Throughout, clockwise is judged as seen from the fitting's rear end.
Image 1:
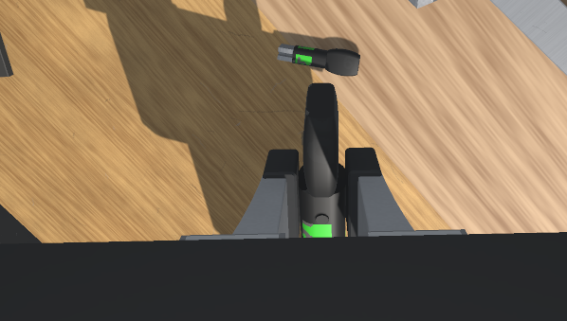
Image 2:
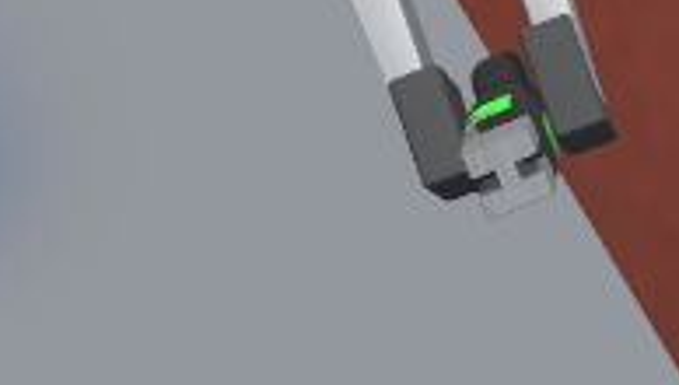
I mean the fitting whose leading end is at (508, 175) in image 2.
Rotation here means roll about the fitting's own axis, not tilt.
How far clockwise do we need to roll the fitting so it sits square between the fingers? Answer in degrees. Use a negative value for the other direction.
-2
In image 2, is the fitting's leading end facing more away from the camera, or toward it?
Toward
